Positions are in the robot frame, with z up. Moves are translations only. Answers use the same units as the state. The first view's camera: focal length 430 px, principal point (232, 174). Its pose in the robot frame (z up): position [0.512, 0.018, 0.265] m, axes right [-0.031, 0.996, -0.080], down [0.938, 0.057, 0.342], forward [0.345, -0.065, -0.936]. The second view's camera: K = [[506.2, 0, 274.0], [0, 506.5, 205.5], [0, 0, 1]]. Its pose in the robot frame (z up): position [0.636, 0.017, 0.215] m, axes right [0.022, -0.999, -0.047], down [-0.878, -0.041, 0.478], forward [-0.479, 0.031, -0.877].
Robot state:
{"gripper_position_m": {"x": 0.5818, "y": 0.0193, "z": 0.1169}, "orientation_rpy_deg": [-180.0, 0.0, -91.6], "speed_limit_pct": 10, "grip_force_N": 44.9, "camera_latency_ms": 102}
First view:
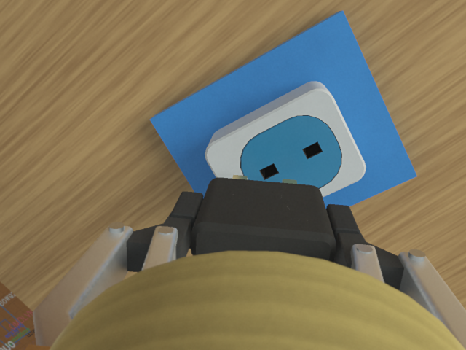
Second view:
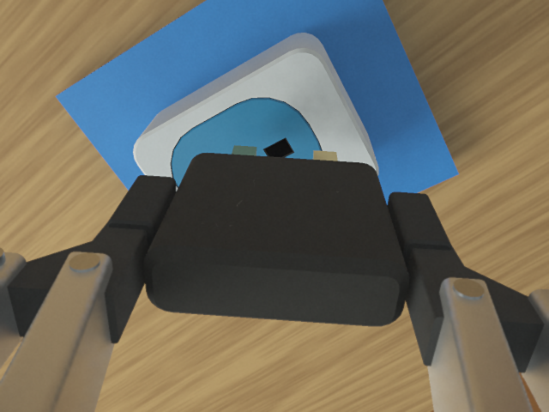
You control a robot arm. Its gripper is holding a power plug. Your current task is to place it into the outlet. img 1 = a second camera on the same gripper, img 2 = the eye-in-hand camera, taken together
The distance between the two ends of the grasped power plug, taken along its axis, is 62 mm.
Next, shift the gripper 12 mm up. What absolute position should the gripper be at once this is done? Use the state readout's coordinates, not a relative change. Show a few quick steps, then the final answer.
Now at {"x": 0.5818, "y": 0.0193, "z": 0.1169}
Move by {"x": 0.0000, "y": 0.0000, "z": 0.0120}
x: 0.5818 + 0.0000 = 0.5818
y: 0.0193 + 0.0000 = 0.0193
z: 0.1169 + 0.0120 = 0.1289
Final answer: {"x": 0.5818, "y": 0.0193, "z": 0.1289}
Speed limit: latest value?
10%
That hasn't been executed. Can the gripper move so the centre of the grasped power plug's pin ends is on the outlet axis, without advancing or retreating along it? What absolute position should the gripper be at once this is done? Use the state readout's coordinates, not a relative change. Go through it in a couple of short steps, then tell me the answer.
Now at {"x": 0.5818, "y": 0.0193, "z": 0.1169}
Move by {"x": -0.0077, "y": 0.0114, "z": 0.0000}
x: 0.5818 - 0.0077 = 0.5741
y: 0.0193 + 0.0114 = 0.0307
z: 0.1169 + 0.0000 = 0.1169
Final answer: {"x": 0.5741, "y": 0.0307, "z": 0.1169}
